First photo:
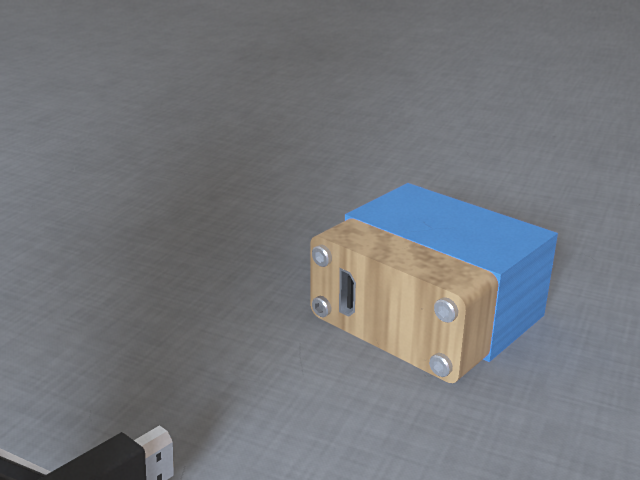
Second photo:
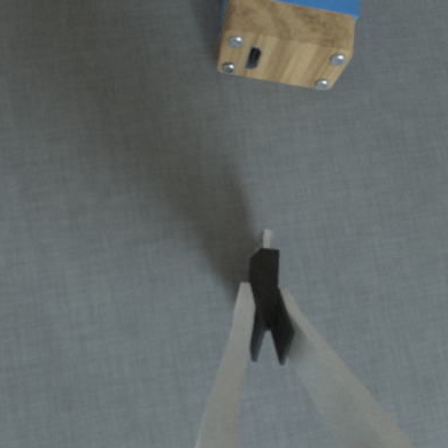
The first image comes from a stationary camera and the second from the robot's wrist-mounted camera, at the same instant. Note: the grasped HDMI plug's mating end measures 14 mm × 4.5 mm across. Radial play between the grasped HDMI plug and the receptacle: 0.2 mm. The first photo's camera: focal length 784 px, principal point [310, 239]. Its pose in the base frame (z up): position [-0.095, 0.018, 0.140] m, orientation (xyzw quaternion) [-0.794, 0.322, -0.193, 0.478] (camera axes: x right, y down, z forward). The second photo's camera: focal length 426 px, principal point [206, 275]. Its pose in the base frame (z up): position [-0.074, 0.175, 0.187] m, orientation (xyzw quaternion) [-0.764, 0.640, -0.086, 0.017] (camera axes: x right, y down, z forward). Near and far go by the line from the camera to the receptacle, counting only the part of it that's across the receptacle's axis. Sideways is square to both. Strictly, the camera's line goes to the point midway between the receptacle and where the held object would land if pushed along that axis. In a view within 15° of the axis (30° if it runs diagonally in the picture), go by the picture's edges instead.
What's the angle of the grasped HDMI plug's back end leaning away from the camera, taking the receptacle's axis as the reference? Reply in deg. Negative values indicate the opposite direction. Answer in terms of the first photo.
-4
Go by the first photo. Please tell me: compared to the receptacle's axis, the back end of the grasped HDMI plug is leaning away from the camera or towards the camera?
Towards
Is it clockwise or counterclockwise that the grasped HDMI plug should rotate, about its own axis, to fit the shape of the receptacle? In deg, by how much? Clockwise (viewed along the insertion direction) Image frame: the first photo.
1° counterclockwise
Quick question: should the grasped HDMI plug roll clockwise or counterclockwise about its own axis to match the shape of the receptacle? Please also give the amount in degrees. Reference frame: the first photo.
1° counterclockwise
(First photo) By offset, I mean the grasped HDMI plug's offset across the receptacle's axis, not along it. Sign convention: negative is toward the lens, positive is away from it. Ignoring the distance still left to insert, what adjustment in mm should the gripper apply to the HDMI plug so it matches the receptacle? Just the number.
7.9
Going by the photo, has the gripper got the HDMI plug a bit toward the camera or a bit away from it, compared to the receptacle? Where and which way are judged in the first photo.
A bit toward the camera, 7.9 mm.
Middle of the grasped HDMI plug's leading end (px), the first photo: [167, 453]
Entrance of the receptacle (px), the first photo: [347, 293]
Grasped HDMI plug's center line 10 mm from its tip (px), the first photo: [132, 475]
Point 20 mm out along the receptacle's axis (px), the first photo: [302, 321]
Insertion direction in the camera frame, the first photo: [0.67, -0.35, 0.65]
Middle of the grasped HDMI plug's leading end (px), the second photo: [265, 233]
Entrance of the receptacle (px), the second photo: [253, 58]
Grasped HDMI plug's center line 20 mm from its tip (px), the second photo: [262, 279]
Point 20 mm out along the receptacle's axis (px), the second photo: [249, 99]
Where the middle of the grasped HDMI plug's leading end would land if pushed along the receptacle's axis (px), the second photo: [280, 65]
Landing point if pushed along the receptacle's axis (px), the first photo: [380, 313]
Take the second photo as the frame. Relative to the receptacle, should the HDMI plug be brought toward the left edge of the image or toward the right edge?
It should be brought toward the left edge.
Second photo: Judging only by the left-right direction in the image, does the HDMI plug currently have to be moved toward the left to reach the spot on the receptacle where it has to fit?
Yes
